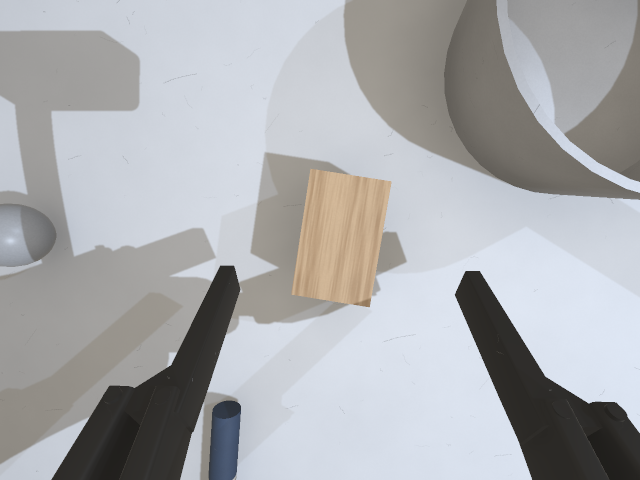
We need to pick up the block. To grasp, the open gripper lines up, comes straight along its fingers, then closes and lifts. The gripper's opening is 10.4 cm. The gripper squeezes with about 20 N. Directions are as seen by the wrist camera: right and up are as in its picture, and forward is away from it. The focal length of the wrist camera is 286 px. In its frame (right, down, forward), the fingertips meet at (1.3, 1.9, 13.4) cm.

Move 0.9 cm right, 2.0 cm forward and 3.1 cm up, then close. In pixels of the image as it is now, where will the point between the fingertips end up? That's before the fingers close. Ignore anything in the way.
(360, 218)

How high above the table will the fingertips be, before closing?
1.2 cm

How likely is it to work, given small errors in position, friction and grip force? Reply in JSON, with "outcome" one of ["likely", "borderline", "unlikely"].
{"outcome": "likely"}
